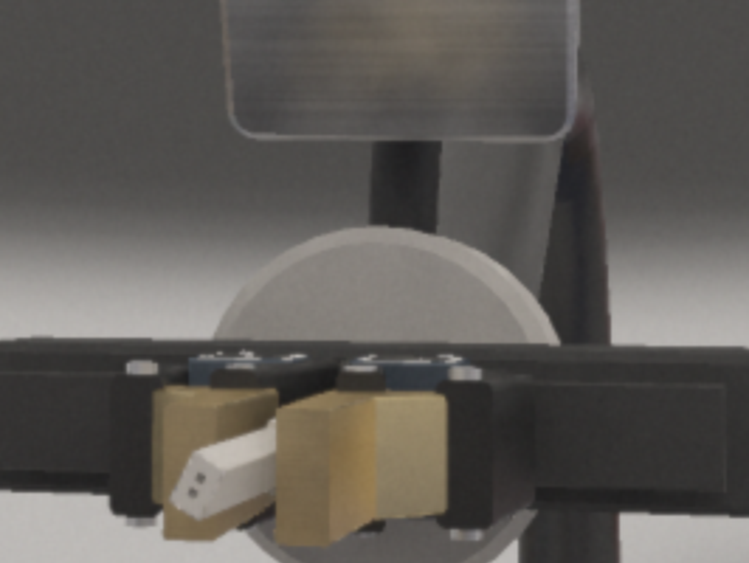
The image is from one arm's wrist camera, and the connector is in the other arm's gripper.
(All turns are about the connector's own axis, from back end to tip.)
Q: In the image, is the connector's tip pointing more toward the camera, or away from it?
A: toward

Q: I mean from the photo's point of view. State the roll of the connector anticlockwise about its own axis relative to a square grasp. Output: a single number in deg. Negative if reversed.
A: -29

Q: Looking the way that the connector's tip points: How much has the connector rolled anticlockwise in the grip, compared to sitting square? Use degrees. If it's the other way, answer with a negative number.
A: 29

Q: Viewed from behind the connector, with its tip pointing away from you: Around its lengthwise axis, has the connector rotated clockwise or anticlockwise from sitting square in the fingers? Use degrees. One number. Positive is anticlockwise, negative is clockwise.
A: 29
